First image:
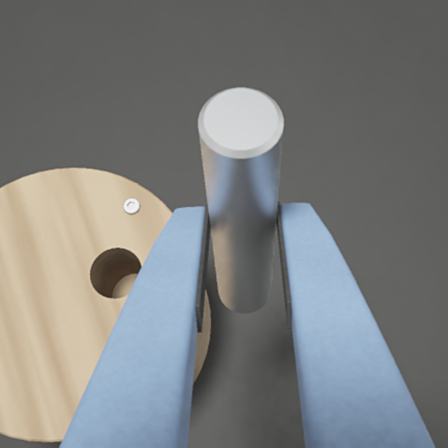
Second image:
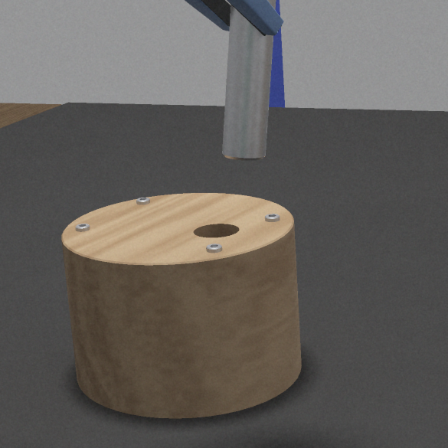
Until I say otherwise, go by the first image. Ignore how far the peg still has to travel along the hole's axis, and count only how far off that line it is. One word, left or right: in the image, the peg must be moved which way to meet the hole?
left
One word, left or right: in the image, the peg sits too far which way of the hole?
right
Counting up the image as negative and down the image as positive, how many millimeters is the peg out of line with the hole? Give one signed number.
+13.0 mm
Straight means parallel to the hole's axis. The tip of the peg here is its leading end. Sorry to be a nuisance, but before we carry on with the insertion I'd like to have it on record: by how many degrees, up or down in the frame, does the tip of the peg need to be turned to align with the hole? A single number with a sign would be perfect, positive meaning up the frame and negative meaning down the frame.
+8°
